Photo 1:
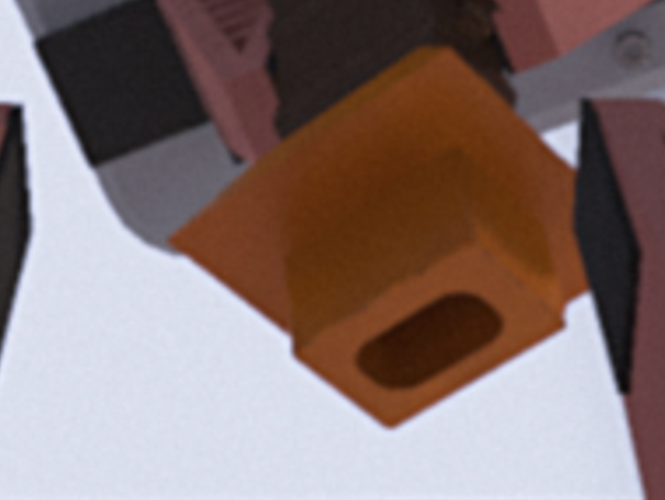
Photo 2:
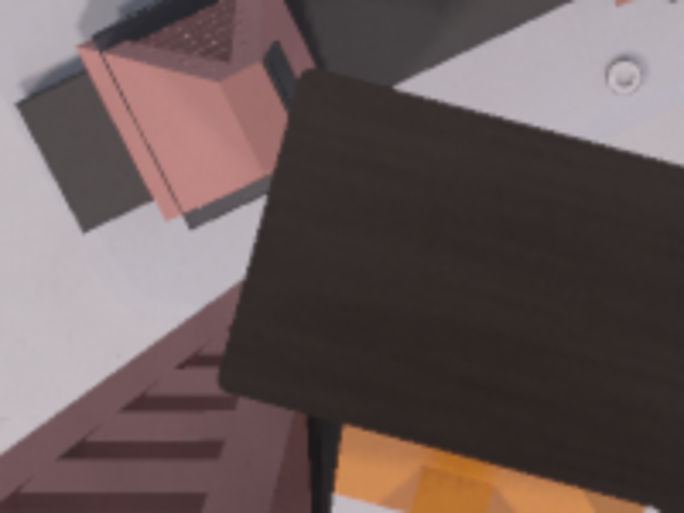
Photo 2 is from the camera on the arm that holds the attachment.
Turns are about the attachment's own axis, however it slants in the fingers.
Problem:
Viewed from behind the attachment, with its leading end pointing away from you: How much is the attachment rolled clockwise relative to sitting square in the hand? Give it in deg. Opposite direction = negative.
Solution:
15
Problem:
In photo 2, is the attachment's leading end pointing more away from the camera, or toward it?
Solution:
Away
